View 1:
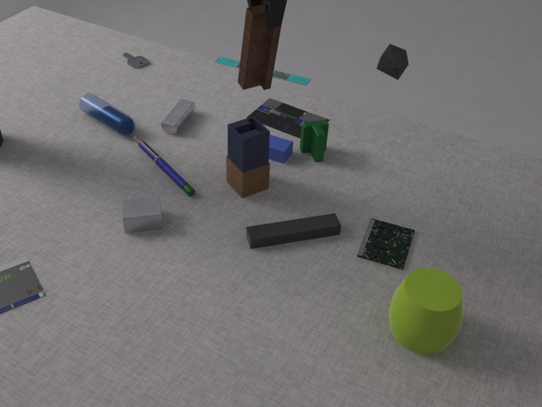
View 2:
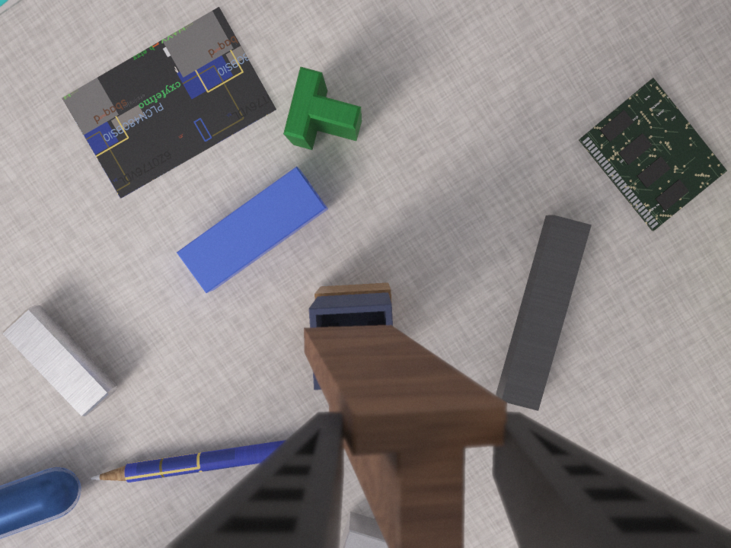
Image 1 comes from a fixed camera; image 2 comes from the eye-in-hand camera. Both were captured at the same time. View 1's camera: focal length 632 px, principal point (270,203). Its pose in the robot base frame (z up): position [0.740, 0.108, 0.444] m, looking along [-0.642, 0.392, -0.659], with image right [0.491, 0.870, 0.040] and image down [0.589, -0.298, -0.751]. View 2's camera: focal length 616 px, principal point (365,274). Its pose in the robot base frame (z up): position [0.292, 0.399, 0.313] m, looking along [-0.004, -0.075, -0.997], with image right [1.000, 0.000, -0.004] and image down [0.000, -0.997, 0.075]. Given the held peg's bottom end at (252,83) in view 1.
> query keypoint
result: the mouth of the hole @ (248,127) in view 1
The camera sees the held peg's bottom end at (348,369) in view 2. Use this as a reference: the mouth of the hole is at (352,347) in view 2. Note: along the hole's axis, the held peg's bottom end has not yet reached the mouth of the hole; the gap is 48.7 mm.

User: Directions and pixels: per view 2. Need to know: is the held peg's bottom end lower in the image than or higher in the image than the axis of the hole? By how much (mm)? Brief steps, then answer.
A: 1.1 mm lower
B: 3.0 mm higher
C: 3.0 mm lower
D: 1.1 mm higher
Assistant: Tip at (348,369), hole at (352,347)
Gap along the axis ≈ 48.7 mm
Pushed straight in, it lands at (352,339)
Its miss has a component of 8.2 px toward the top of the picture
Scale that way ≈ 2.69 px/mm
Offset = 8.2 / 2.69 = 3.0 mm
=> B
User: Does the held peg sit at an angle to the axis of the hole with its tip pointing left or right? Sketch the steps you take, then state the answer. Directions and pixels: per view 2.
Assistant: Tip at (348,369)
50 mm back along its center line: (387,424)
If it were straight, that would be at (340,425)
The difference has a component of 46.8 px right
At about 4.82 px/mm, that's 46.8 / 4.82 = 9.7 mm
Its rear end leans asin(9.7 / 50) = 11° that way, so its tip points left
=> left
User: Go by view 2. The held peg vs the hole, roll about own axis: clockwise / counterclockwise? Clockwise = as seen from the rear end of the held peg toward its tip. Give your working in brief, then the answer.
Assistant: Across its tip, its midline runs from (305,371) to (389,367)
Matched to the hole, that would run from (305,373) to (389,365)
So it's rolled about 3° clockwise
=> clockwise
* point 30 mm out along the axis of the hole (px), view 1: (249,101)
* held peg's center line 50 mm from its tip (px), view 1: (258,39)
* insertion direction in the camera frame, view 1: [-0.04, 0.75, 0.66]
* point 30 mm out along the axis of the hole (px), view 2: (350,365)
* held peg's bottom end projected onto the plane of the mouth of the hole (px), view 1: (251,126)
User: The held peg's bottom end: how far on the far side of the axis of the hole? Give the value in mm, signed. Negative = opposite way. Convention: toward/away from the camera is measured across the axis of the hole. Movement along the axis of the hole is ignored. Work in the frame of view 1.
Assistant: 1.6
